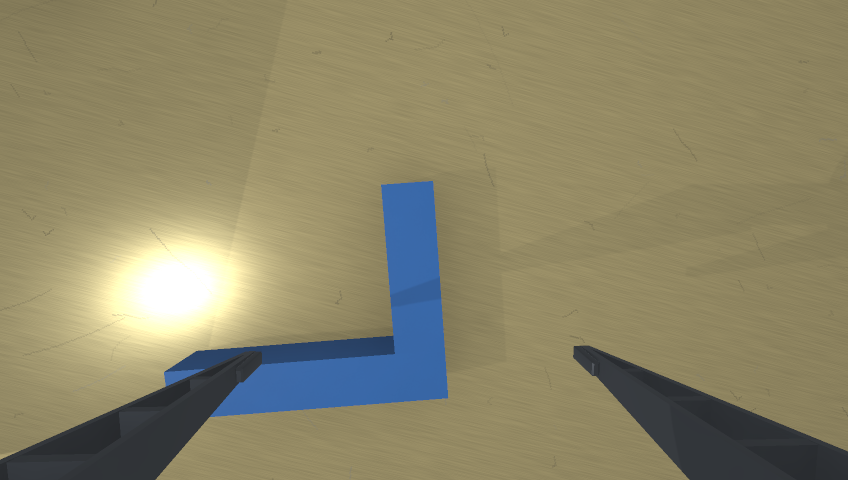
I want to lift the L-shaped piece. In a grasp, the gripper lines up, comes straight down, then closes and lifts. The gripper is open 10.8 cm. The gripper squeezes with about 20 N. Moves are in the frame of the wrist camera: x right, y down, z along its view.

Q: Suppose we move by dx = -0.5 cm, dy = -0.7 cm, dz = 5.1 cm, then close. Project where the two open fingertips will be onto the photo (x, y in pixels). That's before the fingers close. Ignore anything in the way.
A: (296, 309) and (520, 305)

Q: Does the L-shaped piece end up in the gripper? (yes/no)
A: yes

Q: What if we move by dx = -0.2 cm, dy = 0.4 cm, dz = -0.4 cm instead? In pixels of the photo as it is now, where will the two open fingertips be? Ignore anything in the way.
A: (251, 372) and (570, 366)

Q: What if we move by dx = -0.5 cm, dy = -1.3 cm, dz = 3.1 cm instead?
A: (283, 303) and (533, 299)

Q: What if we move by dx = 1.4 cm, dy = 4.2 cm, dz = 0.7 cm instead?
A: (310, 466) and (604, 459)

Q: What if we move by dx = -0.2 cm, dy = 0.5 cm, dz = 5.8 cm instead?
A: (308, 331) and (523, 328)
